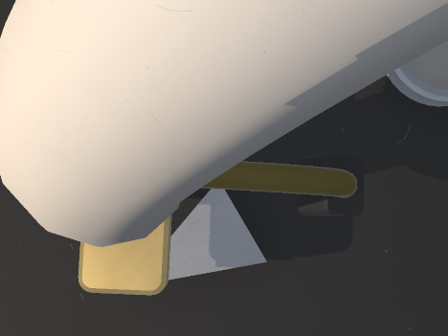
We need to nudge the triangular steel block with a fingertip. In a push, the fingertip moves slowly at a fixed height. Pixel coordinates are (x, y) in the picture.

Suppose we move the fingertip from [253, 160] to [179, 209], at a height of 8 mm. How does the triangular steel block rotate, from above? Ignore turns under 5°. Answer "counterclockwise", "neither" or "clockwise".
counterclockwise
